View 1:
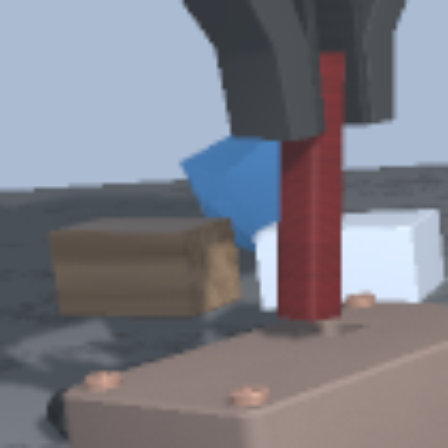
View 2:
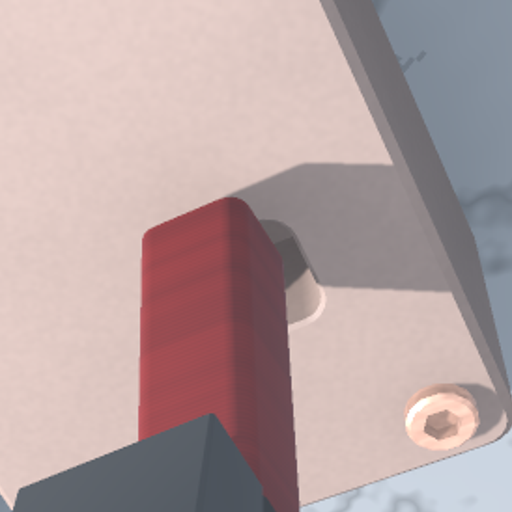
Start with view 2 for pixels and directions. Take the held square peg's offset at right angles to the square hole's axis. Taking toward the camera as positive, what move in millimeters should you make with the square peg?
-5.6 mm

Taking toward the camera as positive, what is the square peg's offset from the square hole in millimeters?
5.6 mm

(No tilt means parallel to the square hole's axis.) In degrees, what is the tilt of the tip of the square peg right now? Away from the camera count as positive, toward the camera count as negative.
-7.6°

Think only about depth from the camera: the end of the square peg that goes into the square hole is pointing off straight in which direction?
Toward the camera

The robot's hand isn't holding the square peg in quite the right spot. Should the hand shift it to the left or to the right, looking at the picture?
It should shift it to the right.

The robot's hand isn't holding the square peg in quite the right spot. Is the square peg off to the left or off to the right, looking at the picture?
It's off to the left.

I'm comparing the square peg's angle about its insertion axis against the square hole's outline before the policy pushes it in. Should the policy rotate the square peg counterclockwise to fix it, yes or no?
No.

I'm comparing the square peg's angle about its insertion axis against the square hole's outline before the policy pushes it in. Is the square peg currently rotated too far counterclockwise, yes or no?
Yes.
